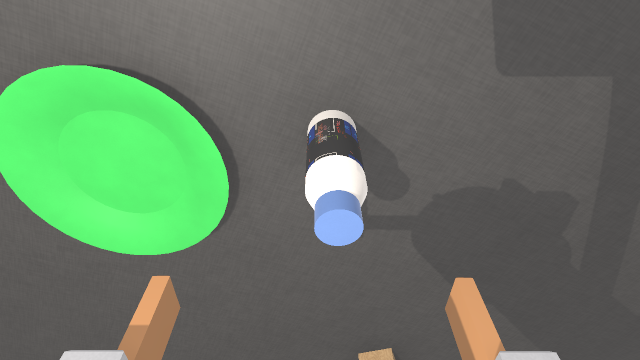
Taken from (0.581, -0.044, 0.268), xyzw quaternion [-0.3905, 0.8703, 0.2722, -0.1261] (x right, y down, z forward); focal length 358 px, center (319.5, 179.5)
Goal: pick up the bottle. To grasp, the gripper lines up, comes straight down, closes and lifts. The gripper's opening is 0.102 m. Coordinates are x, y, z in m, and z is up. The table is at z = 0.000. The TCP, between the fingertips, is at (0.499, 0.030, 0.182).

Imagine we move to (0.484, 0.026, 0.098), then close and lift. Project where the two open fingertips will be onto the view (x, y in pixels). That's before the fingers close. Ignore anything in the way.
(250, 179) and (426, 181)

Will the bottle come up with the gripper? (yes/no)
no
